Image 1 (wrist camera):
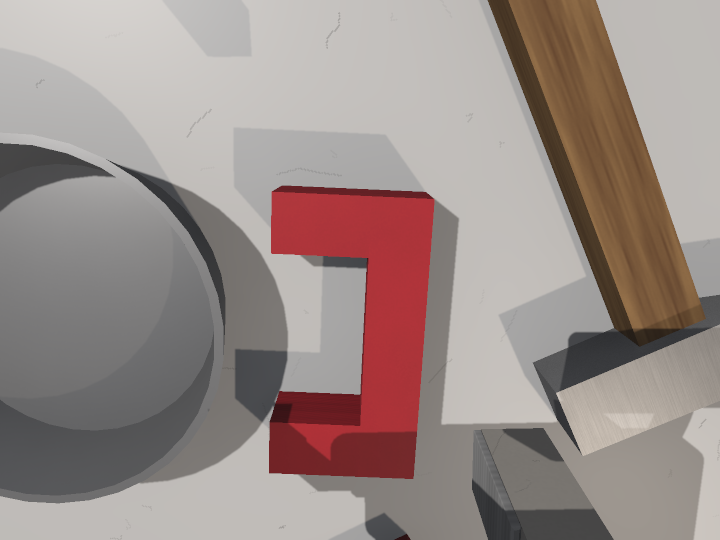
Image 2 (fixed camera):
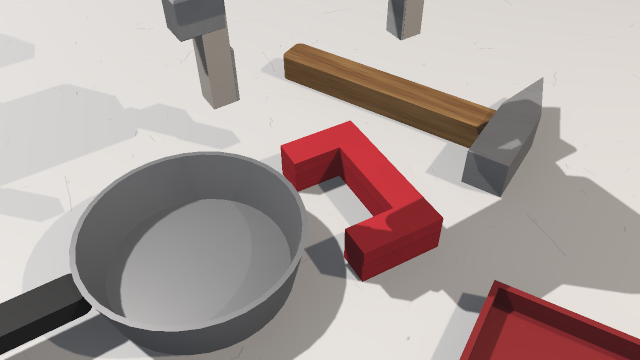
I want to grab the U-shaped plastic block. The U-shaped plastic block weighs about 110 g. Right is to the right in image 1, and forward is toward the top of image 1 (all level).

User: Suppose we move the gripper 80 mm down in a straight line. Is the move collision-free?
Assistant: Yes
